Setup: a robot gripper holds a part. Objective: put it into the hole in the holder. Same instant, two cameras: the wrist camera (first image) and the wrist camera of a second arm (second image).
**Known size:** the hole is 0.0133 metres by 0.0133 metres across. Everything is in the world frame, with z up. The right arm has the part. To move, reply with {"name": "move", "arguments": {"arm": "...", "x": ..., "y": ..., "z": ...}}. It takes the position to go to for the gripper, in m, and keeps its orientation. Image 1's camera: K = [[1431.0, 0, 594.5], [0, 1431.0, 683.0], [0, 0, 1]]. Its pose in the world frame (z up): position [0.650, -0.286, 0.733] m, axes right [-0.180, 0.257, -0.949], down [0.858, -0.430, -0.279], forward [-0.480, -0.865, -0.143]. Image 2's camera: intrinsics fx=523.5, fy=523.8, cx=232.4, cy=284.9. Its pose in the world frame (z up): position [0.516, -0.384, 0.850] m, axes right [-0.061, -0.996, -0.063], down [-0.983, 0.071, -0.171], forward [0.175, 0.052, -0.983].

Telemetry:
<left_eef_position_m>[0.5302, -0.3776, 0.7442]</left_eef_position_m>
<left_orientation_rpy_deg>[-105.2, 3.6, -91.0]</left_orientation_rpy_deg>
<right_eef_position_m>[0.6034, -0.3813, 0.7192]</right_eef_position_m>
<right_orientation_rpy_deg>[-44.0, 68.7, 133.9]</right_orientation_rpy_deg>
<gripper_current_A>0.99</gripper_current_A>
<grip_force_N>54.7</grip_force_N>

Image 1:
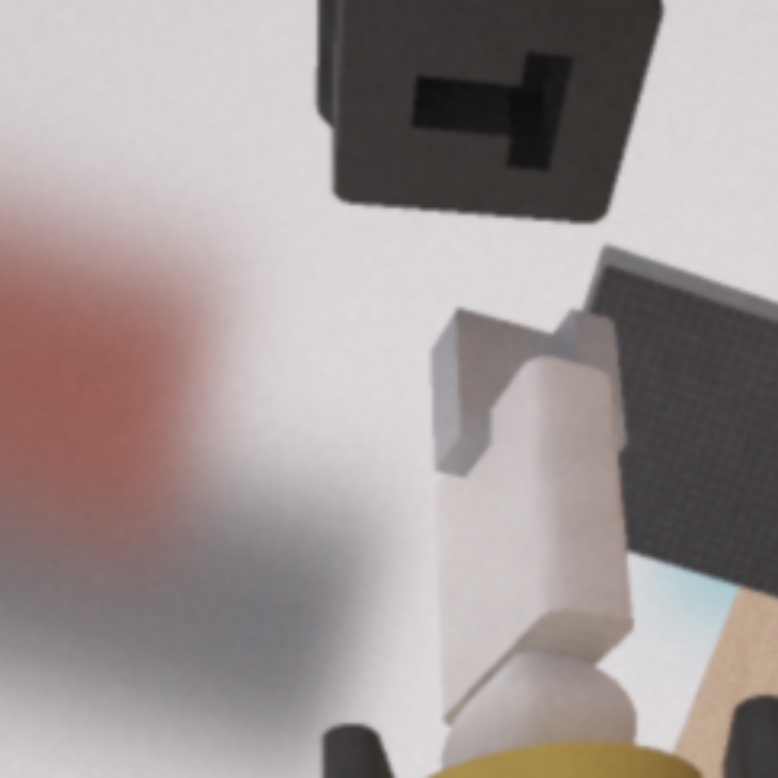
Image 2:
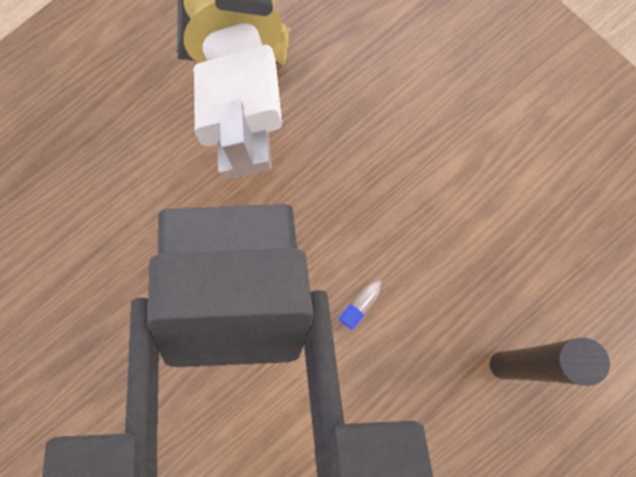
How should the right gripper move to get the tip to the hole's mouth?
{"name": "move", "arguments": {"arm": "right", "x": 0.5818, "y": -0.3774, "z": 0.7270}}
